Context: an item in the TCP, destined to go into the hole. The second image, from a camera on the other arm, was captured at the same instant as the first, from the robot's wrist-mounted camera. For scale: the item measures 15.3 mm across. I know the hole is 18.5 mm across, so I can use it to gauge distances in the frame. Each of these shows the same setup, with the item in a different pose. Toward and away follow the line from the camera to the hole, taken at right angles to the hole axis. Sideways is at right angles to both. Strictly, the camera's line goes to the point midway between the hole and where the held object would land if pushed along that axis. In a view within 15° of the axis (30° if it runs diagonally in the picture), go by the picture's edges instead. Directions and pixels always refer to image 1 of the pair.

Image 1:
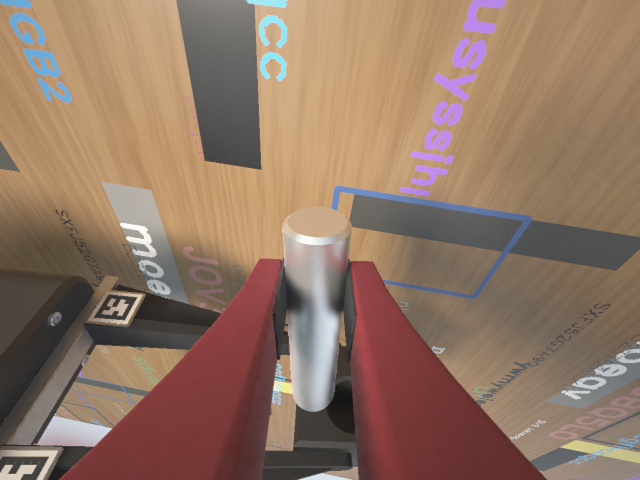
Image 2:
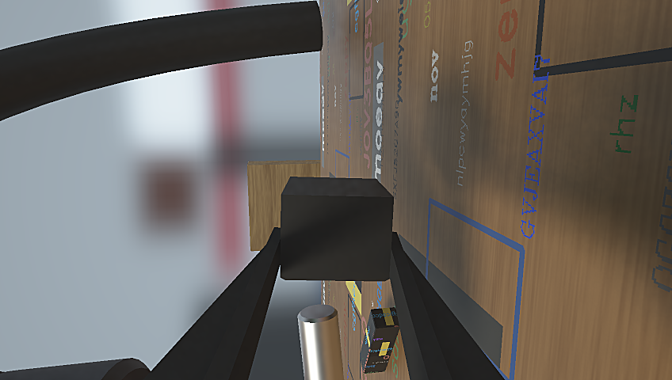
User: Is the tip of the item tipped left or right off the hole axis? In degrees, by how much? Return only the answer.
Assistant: right, 5 degrees
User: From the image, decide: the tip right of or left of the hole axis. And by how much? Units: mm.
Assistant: left, 15 mm
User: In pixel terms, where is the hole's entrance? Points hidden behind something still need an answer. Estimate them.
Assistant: [351, 402]

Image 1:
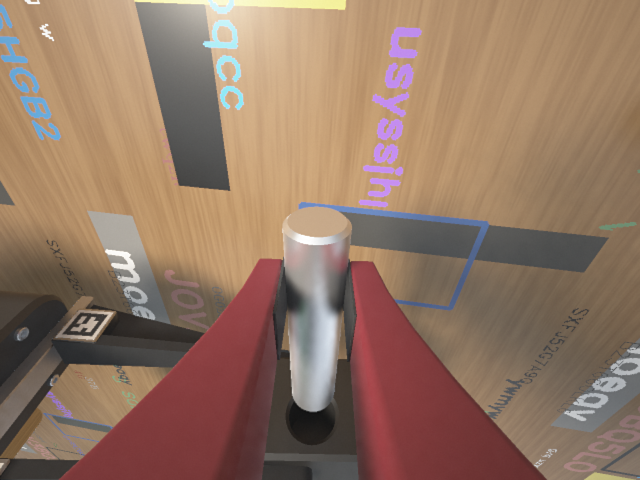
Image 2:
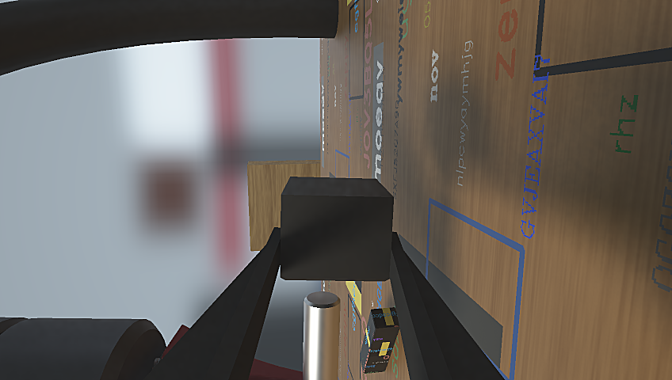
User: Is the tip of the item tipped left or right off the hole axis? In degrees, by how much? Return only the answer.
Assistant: 0 degrees
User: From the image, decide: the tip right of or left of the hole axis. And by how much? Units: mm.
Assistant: 0 mm
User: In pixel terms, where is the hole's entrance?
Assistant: [312, 413]

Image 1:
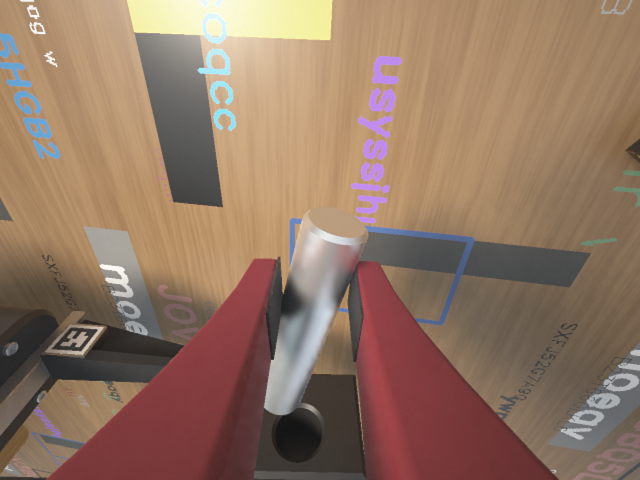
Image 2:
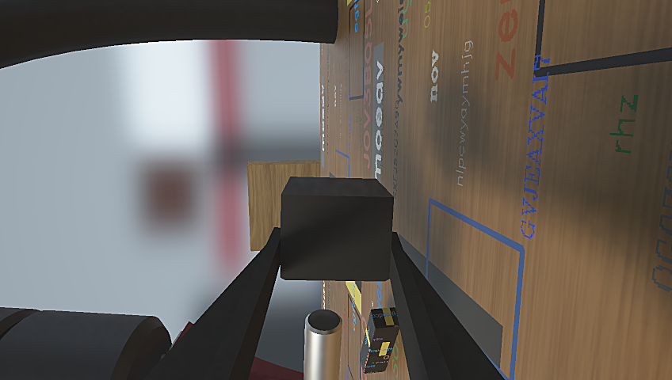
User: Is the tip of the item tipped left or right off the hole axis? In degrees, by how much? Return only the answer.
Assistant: left, 13 degrees
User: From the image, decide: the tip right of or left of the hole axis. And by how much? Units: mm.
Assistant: left, 6 mm
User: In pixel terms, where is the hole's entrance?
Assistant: [298, 430]

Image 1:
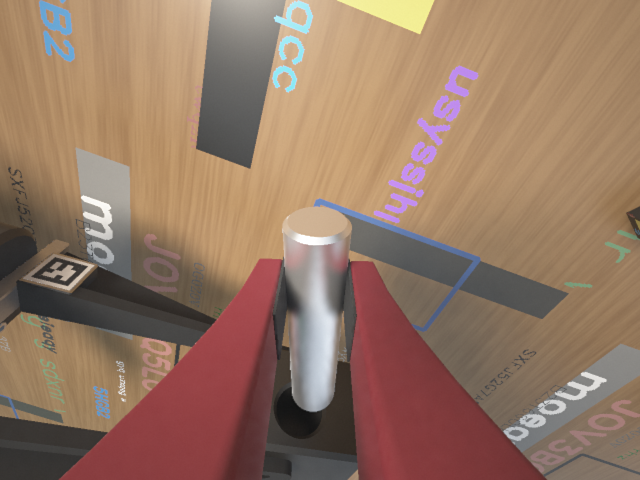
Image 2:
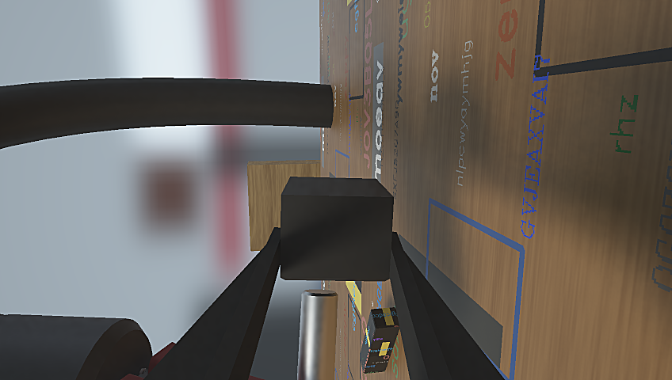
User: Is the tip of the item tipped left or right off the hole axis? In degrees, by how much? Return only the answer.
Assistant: right, 13 degrees
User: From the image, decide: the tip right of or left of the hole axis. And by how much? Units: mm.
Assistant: right, 1 mm
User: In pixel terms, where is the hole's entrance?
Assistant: [300, 407]
